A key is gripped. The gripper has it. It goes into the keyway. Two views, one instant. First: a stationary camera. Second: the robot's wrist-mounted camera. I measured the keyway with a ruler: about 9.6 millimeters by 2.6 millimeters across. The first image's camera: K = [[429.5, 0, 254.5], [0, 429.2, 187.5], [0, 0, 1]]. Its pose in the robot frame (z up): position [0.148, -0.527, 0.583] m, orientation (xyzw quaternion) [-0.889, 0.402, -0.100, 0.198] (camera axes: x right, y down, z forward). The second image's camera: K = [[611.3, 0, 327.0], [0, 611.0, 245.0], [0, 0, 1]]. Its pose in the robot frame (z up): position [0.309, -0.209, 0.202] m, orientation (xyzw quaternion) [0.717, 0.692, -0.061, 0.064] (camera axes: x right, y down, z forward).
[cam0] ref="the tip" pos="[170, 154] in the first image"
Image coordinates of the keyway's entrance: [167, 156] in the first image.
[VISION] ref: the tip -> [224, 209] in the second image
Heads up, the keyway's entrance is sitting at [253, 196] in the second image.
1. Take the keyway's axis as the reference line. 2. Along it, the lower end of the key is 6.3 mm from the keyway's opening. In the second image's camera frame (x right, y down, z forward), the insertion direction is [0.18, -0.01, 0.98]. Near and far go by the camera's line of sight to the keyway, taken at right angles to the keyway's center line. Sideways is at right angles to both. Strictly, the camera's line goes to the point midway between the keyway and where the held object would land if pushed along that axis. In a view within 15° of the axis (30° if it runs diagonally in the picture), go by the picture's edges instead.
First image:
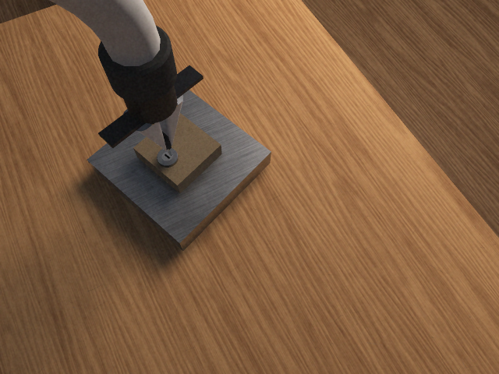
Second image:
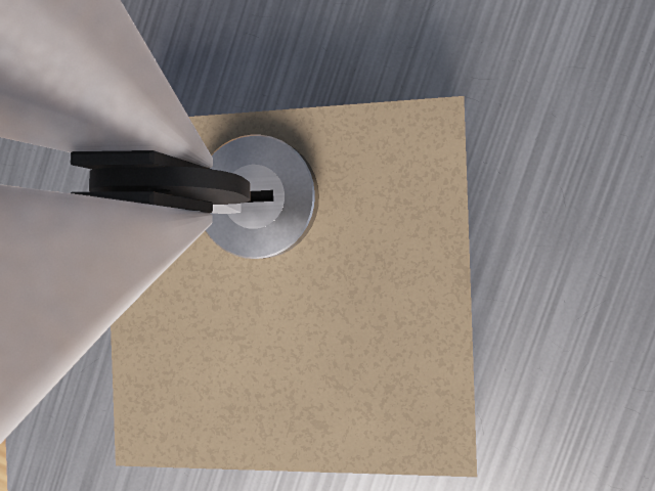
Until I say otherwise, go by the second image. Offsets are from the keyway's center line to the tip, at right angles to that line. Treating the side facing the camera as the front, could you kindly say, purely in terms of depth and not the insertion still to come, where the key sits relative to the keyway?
Behind it

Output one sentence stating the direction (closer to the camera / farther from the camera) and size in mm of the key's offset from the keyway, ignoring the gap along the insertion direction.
The key is 4.0 mm farther from the camera.

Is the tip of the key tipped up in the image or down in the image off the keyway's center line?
Down

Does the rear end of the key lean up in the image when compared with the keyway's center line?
Yes

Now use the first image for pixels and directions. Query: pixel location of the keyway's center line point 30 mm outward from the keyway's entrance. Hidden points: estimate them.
[163, 145]

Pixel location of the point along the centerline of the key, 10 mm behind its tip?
[168, 150]

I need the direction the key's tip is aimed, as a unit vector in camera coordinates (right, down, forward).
[0.09, 0.45, 0.89]

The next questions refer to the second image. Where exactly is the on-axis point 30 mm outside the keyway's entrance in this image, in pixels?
[204, 184]

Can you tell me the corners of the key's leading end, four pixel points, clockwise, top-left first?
[218, 205], [230, 205], [230, 213], [218, 213]

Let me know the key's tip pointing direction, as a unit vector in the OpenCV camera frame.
[0.08, 0.05, 1.00]

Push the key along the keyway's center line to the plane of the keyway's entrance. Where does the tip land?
[233, 210]

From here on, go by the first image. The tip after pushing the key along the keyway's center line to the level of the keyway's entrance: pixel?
[171, 157]

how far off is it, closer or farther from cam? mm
closer, 2.8 mm

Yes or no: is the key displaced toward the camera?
Yes
